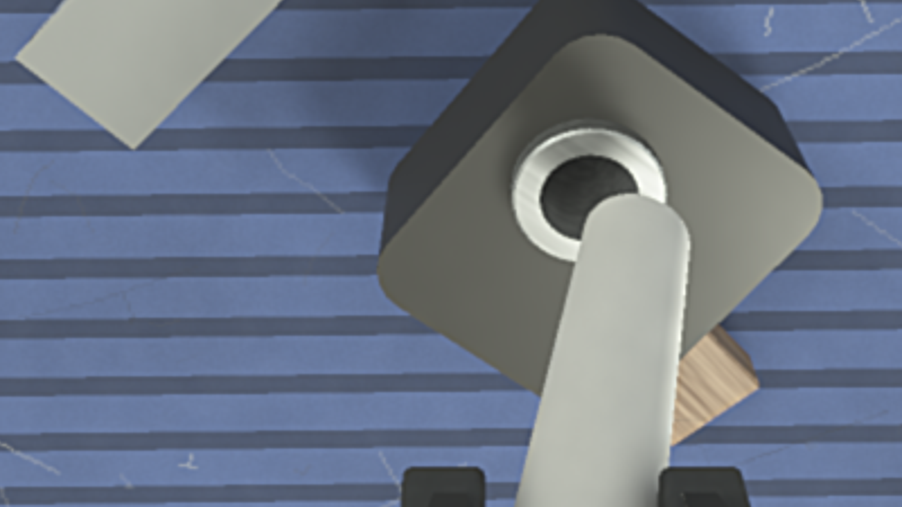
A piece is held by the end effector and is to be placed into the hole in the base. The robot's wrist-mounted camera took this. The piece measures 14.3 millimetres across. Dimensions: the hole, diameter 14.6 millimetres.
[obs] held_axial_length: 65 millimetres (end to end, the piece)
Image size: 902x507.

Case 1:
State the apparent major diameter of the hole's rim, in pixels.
101 px

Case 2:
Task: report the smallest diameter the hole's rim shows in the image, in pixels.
86 px

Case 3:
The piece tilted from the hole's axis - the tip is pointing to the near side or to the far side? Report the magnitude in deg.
Far side, 3°

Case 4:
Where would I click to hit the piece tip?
(636, 240)

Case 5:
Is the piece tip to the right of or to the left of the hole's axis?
Right

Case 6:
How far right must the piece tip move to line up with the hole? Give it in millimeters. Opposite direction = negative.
-5.3

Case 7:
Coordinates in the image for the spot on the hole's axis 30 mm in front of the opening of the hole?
(613, 339)

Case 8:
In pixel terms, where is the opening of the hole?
(589, 198)

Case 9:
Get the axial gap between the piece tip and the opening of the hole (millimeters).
10.3 mm

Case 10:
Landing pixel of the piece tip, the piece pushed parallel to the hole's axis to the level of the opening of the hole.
(626, 197)

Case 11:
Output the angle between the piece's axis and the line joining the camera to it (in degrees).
34°
